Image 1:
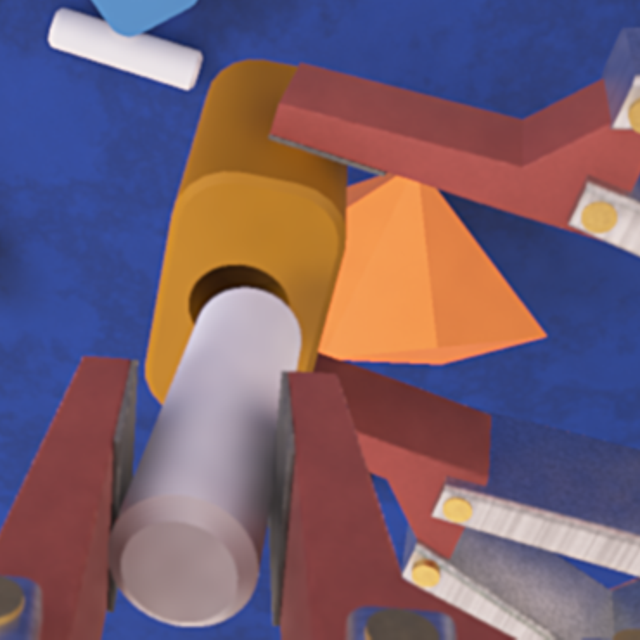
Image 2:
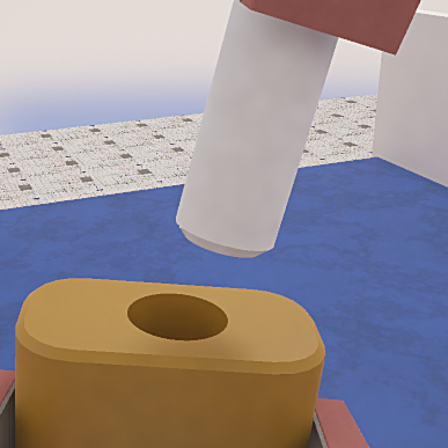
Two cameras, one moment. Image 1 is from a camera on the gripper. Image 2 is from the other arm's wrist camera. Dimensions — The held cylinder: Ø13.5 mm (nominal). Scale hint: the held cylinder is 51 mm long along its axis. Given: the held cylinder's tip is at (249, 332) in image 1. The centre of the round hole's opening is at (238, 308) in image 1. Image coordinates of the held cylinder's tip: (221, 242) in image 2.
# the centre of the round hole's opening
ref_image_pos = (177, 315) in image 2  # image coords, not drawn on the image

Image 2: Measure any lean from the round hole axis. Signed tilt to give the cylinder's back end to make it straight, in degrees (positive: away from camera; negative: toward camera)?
-5°

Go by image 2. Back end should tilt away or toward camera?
toward

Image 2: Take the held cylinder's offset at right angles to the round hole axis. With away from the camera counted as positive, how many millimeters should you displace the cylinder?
1 mm

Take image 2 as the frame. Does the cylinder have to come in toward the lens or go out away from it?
out

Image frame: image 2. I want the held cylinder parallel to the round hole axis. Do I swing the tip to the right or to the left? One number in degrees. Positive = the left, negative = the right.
-9

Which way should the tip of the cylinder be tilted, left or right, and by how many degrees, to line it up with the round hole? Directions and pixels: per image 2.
Right, 9 degrees
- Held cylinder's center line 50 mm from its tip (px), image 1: (180, 567)
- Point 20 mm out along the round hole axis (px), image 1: (224, 395)
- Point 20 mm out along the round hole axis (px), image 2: (191, 180)
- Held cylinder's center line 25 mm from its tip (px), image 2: (275, 55)
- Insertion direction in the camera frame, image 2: [-0.08, 0.92, 0.39]
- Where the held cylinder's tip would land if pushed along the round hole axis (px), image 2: (211, 323)
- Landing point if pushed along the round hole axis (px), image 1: (256, 282)
